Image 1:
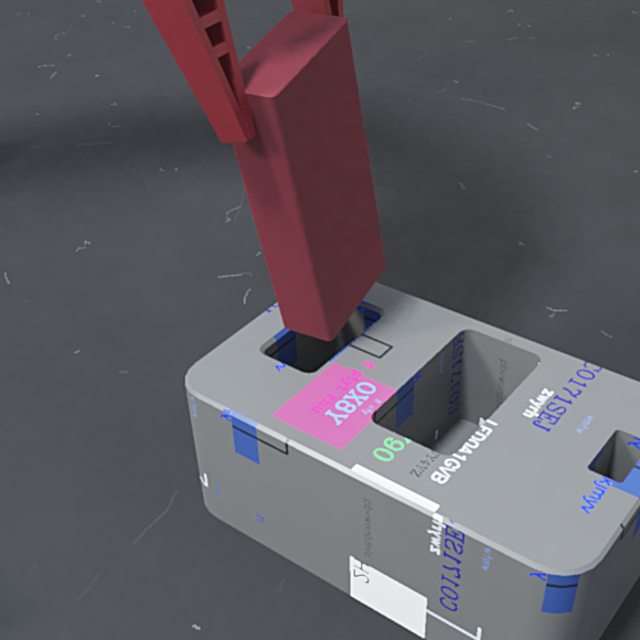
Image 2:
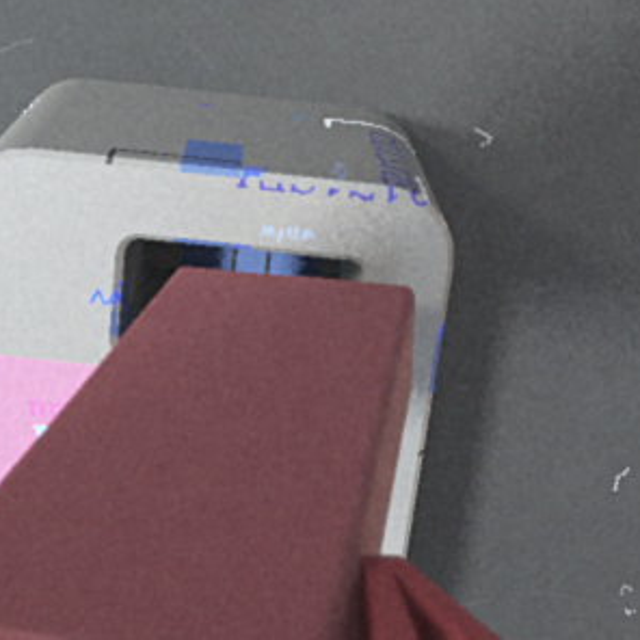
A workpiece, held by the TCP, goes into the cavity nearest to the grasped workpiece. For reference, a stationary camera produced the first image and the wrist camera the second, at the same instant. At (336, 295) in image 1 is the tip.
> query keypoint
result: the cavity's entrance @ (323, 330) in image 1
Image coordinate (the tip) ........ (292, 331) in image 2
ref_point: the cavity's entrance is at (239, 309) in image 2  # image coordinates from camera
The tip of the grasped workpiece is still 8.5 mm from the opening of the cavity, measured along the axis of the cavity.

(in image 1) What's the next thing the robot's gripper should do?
Tilt the workpiece's back end 8° to the right and 9° further from the camera, pivoting on its tip. Turn it 6° clockwise, as seen from its back end. Shift the workpiece 4 mm to the left and 7 mm nearer to the camera. Then guide it straight in.
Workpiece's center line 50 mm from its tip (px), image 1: (308, 170)
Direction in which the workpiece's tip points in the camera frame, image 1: [0.17, 0.64, 0.75]
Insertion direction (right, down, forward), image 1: [0.04, 0.76, 0.65]
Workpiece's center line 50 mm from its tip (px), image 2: (211, 500)
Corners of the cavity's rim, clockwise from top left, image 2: (124, 239), (367, 264), (351, 377), (115, 352)
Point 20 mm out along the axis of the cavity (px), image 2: (235, 365)
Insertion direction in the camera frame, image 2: [0.03, -0.26, 0.97]
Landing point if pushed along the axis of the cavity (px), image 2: (291, 309)
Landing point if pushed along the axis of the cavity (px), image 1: (336, 316)
